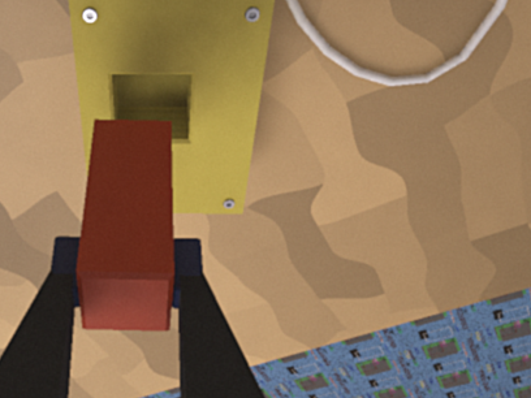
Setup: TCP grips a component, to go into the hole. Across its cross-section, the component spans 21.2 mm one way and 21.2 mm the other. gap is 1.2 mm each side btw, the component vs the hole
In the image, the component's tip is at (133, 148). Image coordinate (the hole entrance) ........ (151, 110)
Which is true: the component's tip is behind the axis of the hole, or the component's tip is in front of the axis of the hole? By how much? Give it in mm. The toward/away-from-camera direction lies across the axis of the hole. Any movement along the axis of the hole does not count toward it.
0.4 mm behind
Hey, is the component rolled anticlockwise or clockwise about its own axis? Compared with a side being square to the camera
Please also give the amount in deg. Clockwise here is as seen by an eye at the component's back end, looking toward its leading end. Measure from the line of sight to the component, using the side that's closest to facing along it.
2° anticlockwise
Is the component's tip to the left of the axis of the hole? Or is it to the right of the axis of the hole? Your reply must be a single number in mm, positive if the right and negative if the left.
-5.2
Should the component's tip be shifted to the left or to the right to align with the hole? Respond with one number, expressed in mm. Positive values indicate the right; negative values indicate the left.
+5.2
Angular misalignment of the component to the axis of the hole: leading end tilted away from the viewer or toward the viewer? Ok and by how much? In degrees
0°
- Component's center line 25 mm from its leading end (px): (130, 208)
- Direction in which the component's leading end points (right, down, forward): [0.02, -0.75, 0.66]
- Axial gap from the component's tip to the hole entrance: 18.6 mm
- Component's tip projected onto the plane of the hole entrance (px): (134, 110)
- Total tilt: 0°
